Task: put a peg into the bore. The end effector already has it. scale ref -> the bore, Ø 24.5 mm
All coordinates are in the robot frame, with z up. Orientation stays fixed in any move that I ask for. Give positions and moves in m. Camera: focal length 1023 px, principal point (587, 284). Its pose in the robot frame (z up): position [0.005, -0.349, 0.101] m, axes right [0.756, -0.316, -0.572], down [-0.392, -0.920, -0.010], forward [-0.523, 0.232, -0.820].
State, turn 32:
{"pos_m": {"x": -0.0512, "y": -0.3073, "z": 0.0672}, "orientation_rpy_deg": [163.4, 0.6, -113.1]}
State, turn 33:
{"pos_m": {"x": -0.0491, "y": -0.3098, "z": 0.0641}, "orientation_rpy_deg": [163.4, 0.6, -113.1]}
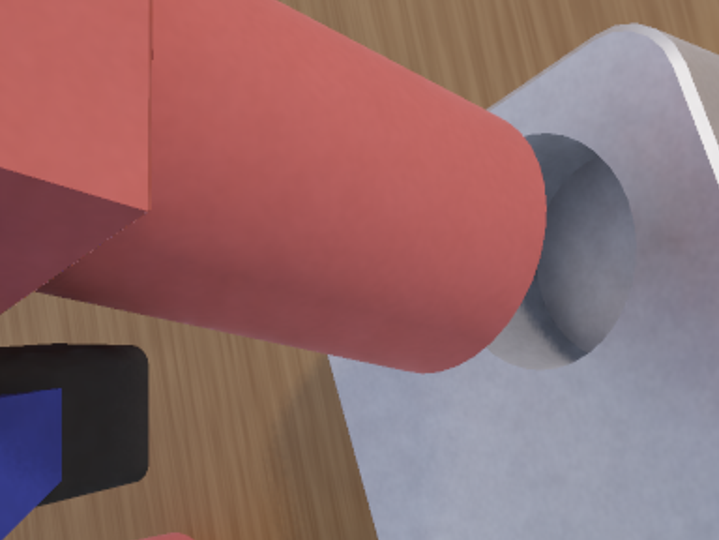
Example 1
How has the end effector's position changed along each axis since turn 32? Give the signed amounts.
{"x": 0.0021, "y": -0.0025, "z": -0.0031}
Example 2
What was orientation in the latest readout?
[163.4, 0.6, -113.1]
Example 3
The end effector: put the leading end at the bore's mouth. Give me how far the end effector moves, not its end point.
{"x": -0.0021, "y": 0.0004, "z": -0.0165}
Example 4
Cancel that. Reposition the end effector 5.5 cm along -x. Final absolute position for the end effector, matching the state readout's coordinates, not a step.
{"x": -0.1041, "y": -0.3098, "z": 0.0641}
